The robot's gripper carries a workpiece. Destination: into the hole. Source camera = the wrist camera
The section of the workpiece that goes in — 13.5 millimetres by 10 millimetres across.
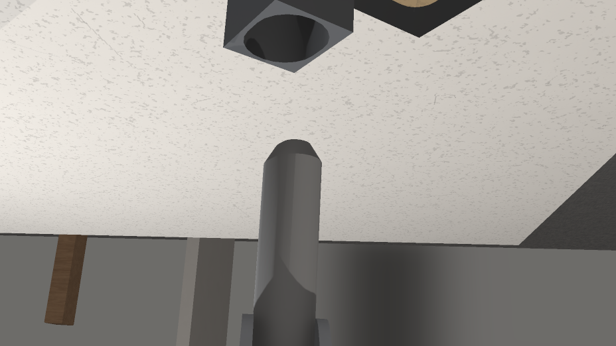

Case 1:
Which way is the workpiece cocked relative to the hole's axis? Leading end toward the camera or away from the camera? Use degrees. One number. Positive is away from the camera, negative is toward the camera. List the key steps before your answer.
Leading end at (293, 146)
30 mm back along its center line: (285, 291)
If it were straight, that would be at (285, 291)
The difference has a component of 0.0 px away from the camera
At about 0.68 px/mm, that's 0.0 / 0.68 = 0.0 mm
Its back end leans asin(0.0 / 30) = 0° that way
Answer: 0
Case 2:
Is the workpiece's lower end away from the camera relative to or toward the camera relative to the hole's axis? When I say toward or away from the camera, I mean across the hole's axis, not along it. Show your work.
Leading end at (293, 146), hole at (285, 40)
Gap along the axis ≈ 26.2 mm
Pushed straight in, it lands at (299, 35)
Its miss has a component of 6.0 px toward the camera
Scale that way ≈ 2.42 px/mm
Offset = 6.0 / 2.42 = 2.5 mm
Answer: toward
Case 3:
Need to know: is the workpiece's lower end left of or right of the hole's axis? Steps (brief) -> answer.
Leading end at (293, 146), hole at (285, 40)
Gap along the axis ≈ 26.2 mm
Pushed straight in, it lands at (299, 35)
Its miss has a component of 13.3 px right
Scale that way ≈ 4.51 px/mm
Offset = 13.3 / 4.51 = 2.9 mm
Answer: right
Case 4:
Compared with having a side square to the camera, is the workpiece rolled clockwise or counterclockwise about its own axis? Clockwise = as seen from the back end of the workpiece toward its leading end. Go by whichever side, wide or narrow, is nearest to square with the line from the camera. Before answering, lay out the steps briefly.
Across its leading end, its midline runs from (281, 142) to (305, 149)
Square to the camera, that would run from (278, 145) to (307, 146)
So it's rolled about 32° clockwise
Answer: clockwise
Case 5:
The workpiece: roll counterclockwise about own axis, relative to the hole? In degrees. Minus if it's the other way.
0
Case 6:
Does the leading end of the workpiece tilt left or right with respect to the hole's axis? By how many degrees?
0°
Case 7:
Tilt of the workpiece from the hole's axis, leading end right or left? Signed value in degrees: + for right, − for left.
0
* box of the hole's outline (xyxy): [243, 14, 329, 62]
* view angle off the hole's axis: 59°
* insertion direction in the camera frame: [0.06, -0.96, 0.29]
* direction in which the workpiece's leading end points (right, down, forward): [0.06, -0.96, 0.29]
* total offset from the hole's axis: 3.8 mm
